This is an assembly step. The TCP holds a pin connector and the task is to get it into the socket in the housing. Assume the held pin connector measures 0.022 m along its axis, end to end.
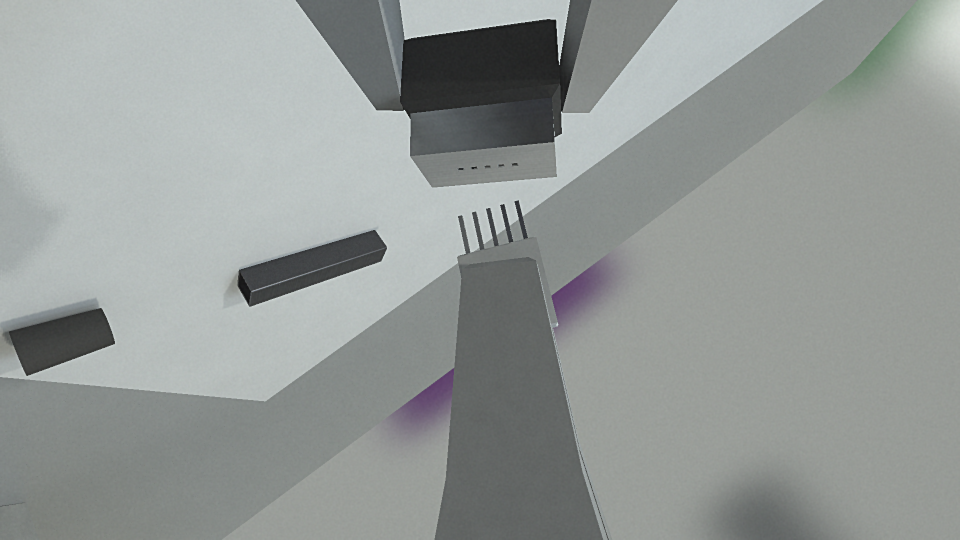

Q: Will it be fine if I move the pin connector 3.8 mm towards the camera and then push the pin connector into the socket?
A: No. That move goes the wrong way. Tilt the pin connector's tail end 11° left, pivoting on its tip. Move the pin connector 3.8 mm away from the camera. Then push it straight in.
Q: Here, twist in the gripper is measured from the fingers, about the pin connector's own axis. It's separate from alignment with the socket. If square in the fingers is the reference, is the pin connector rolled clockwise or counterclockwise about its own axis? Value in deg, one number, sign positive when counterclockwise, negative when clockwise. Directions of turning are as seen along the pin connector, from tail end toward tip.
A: 0
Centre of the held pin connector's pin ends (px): (488, 208)
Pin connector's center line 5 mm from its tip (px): (494, 235)
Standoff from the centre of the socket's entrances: 9.6 mm
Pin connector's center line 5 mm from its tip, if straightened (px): (489, 236)
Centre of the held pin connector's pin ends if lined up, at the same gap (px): (488, 216)
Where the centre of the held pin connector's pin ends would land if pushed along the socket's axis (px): (487, 158)
